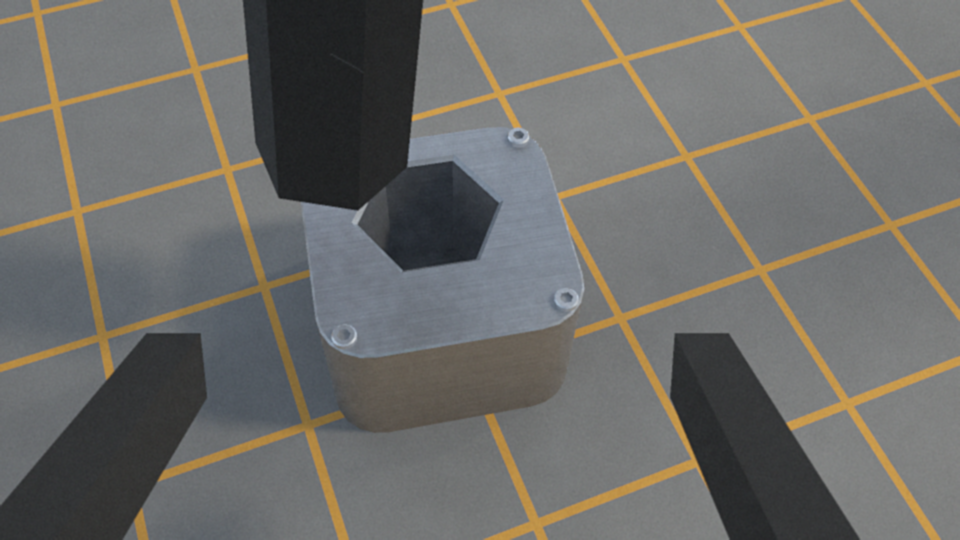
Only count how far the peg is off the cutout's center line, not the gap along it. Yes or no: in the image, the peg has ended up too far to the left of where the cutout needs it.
Yes

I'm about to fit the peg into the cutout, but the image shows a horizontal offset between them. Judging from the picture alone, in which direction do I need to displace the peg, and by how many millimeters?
Right, 19 mm.

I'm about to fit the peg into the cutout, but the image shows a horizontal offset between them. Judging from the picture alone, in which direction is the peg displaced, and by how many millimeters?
Left, 19 mm.

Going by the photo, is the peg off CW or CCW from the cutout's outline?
It's off 17° CW.

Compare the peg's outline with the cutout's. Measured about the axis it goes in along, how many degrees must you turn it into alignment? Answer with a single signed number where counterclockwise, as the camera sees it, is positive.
+17 degrees

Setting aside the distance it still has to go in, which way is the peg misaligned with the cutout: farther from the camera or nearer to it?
Nearer

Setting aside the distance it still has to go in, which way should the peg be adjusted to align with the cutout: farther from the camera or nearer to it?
Farther

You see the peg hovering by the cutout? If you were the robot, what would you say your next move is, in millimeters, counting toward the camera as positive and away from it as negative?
-3 mm

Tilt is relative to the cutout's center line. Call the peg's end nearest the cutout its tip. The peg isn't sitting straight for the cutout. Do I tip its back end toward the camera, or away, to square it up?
Toward

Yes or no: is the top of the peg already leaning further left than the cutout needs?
no

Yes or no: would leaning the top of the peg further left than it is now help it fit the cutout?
yes
